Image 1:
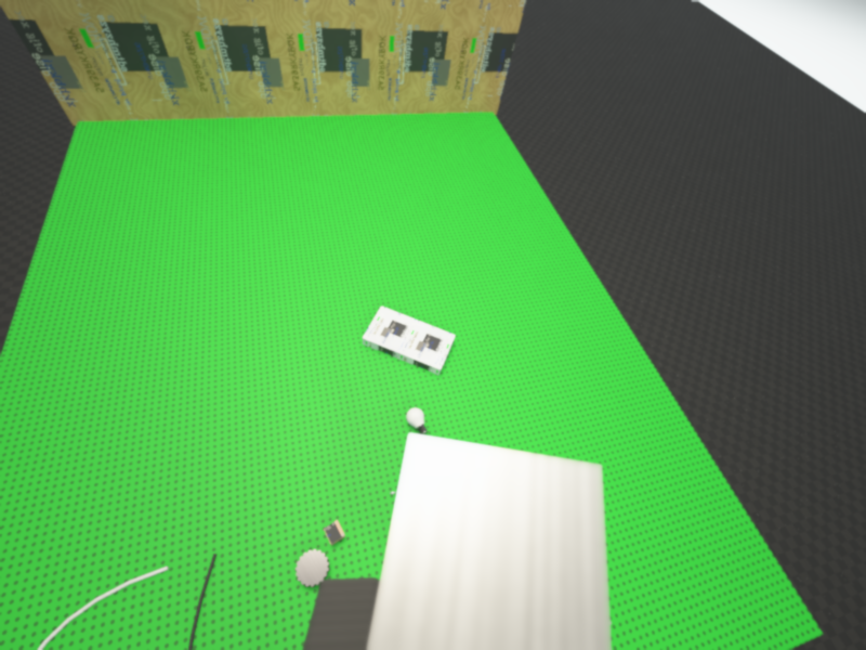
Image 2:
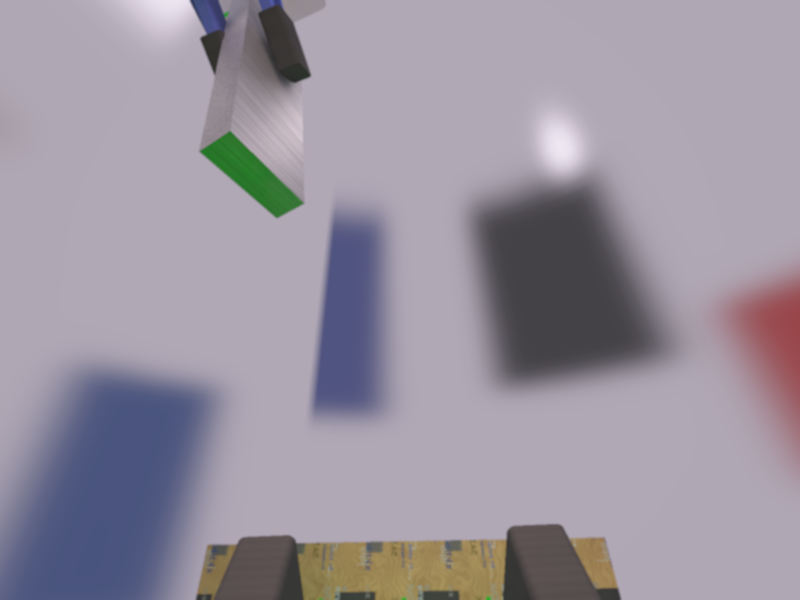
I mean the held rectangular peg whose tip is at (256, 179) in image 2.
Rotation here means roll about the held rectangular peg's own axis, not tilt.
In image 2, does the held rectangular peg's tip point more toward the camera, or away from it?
toward

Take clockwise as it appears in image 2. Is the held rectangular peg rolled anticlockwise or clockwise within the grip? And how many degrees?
anticlockwise, 11°
